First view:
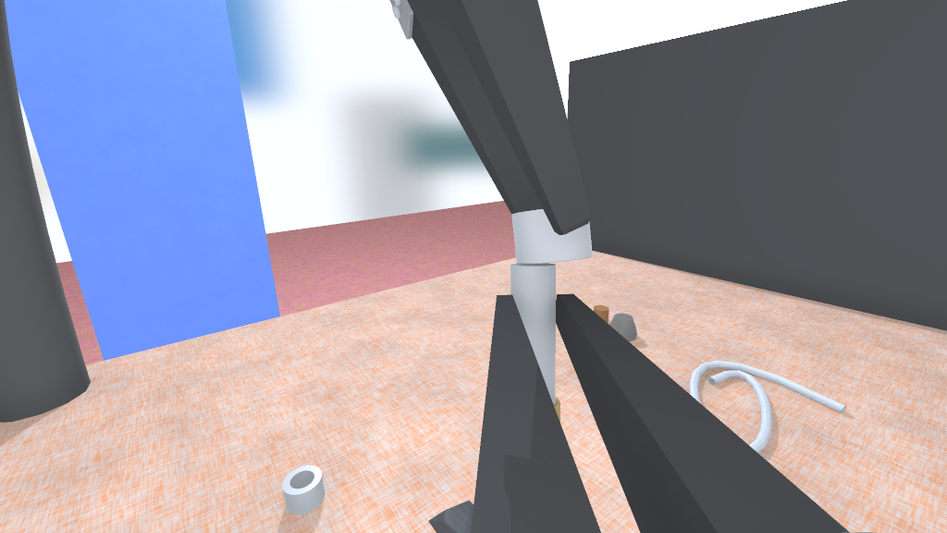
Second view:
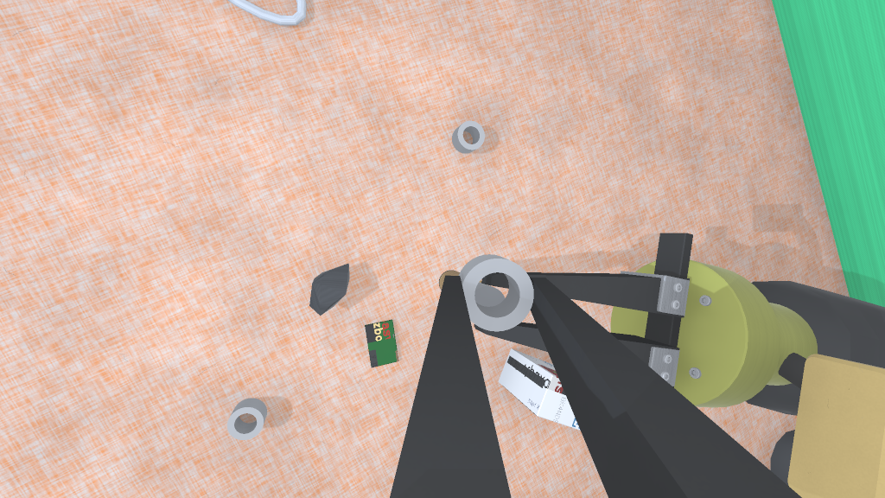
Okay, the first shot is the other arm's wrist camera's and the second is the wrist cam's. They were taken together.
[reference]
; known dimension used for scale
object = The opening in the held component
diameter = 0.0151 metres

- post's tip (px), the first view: (533, 264)
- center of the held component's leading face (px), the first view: (553, 259)
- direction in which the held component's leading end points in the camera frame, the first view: [0.11, 0.99, 0.05]
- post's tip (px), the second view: (487, 305)
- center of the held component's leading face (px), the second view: (488, 286)
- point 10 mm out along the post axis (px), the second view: (493, 309)
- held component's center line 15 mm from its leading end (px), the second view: (496, 294)
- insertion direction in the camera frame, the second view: [-0.07, 0.04, 1.00]
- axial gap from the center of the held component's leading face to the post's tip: 1.4 mm
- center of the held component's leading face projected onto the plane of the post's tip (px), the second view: (488, 286)
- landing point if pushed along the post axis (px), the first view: (553, 263)

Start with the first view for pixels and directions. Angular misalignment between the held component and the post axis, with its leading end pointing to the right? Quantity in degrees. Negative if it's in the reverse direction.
5.6

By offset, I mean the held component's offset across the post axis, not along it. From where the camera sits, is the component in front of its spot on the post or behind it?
behind

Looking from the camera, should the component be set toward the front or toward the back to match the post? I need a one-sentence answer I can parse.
It should be set toward the front.
